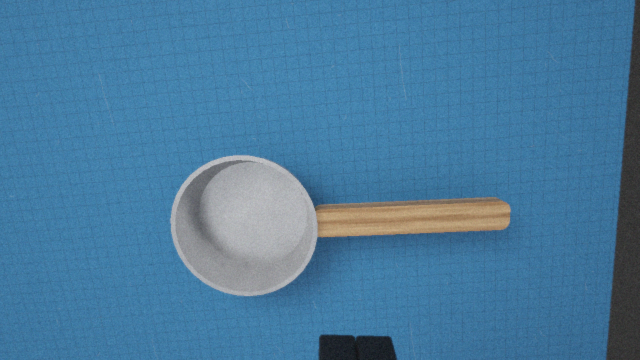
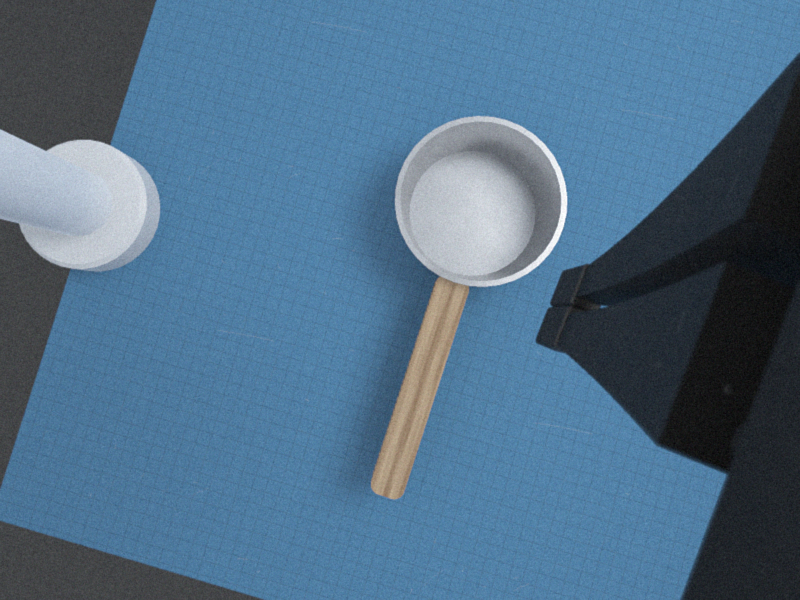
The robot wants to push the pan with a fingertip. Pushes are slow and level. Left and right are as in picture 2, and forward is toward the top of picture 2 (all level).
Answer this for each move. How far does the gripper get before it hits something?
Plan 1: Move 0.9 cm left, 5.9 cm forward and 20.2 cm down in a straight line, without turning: About 20.3 cm
